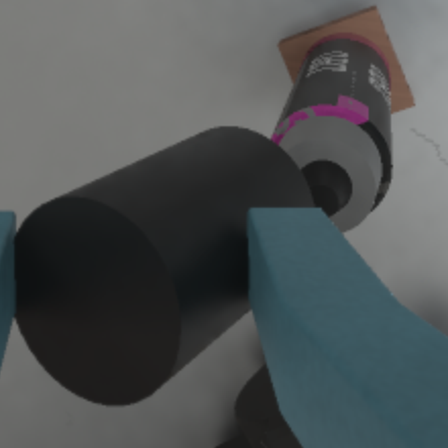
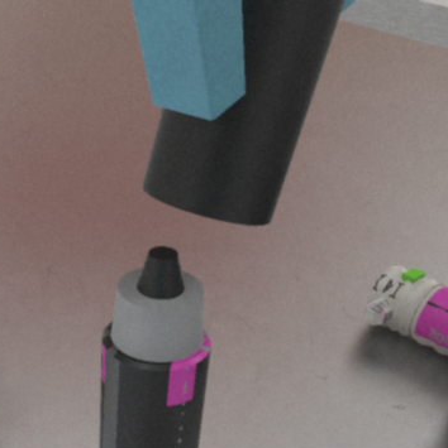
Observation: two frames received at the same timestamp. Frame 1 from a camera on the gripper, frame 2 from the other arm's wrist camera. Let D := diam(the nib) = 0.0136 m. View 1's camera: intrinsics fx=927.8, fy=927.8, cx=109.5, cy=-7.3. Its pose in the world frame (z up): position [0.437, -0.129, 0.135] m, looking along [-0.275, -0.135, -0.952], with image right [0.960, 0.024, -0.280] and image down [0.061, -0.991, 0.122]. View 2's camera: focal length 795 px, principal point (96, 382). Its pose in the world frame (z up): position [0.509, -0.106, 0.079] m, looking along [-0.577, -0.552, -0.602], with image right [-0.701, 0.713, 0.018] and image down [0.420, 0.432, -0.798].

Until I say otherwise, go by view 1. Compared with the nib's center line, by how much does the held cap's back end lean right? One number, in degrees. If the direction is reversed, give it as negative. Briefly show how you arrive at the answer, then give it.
Leading end at (238, 206)
20 mm back along its center line: (147, 263)
If it were straight, that would be at (207, 278)
The difference has a component of 62.8 px left
At about 10.55 px/mm, that's 62.8 / 10.55 = 6.0 mm
Its back end leans asin(6.0 / 20) = 17° that way, so its leading end points right
=> -17
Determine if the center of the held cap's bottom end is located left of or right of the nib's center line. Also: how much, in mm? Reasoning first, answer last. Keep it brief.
Leading end at (238, 206), nib at (321, 201)
Gap along the axis ≈ 4.2 mm
Pushed straight on, it lands at (244, 193)
Its miss has a component of 75.7 px left
Scale that way ≈ 8.73 px/mm
Offset = 75.7 / 8.73 = 8.7 mm
=> Left, 8.7 mm
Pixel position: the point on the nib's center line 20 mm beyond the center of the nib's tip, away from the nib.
(307, 271)
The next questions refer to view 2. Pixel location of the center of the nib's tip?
(163, 253)
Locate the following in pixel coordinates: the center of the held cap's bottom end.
(205, 205)
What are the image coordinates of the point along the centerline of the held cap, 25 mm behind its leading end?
(262, 15)
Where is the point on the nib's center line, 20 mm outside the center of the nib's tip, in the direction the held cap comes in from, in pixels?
(174, 106)
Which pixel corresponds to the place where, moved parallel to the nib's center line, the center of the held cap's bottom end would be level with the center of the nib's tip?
(202, 232)
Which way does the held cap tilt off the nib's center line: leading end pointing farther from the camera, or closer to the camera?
Closer
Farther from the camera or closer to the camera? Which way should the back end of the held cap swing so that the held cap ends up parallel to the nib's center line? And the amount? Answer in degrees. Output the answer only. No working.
Closer, 14°
